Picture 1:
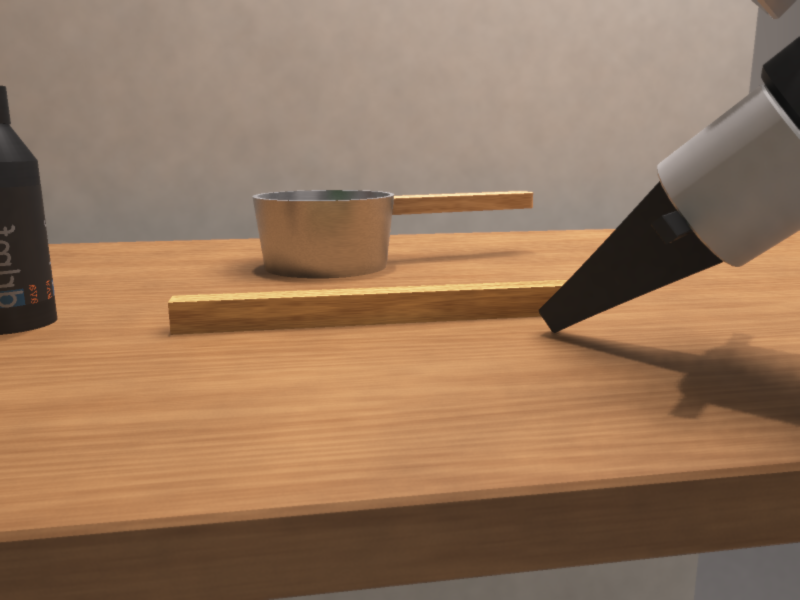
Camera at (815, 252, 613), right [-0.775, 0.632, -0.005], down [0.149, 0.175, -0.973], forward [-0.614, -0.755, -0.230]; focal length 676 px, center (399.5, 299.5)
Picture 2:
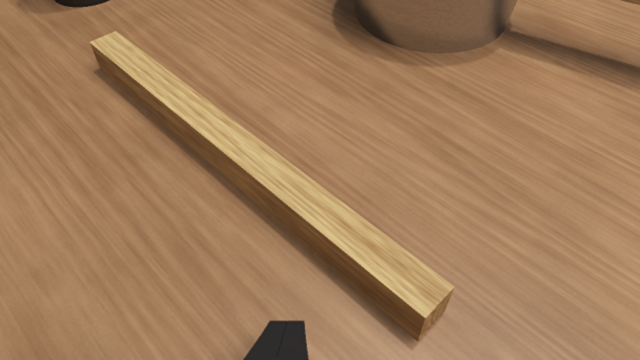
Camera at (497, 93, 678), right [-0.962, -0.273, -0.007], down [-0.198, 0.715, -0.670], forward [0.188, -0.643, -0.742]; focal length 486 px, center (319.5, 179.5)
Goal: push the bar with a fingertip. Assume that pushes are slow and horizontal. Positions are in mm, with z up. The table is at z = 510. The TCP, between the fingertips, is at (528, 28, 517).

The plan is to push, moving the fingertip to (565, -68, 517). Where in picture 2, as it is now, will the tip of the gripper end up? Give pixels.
(278, 136)

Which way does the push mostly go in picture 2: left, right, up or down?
up

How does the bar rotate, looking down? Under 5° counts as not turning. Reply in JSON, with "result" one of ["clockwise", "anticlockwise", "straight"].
{"result": "anticlockwise"}

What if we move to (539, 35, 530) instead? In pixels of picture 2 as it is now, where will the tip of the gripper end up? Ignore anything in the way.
(245, 334)

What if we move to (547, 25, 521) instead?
(237, 313)

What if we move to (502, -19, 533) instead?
(392, 223)
